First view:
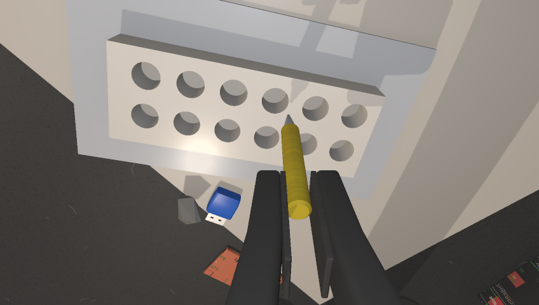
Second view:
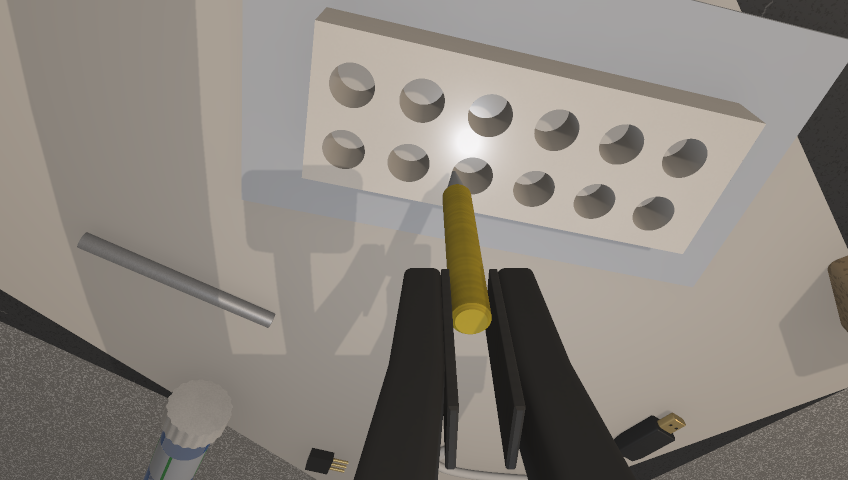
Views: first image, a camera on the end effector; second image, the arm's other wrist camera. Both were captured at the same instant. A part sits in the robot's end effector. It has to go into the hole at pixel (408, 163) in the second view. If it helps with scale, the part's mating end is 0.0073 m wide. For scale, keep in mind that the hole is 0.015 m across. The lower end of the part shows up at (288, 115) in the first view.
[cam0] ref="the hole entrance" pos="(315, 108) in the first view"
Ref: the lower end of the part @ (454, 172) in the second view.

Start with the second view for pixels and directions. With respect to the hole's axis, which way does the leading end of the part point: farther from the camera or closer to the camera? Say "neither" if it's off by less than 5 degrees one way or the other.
neither
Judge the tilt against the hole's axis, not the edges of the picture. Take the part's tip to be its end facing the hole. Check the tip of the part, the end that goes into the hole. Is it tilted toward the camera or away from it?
Away from it
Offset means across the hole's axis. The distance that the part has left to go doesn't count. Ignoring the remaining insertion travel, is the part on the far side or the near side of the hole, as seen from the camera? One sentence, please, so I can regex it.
It is on the near side.
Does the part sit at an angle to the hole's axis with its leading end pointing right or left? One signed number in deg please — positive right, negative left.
-1.7
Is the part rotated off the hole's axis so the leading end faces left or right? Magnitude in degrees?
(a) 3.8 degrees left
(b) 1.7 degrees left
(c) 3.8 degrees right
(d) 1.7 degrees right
b
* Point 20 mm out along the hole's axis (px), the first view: (321, 123)
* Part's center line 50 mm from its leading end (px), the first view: (294, 169)
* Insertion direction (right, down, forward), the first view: [-0.03, -0.49, 0.87]
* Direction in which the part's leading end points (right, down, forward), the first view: [0.00, -0.54, 0.84]
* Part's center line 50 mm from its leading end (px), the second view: (463, 255)
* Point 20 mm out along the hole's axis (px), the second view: (405, 191)
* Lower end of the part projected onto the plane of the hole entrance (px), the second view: (453, 162)
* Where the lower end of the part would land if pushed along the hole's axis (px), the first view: (287, 110)
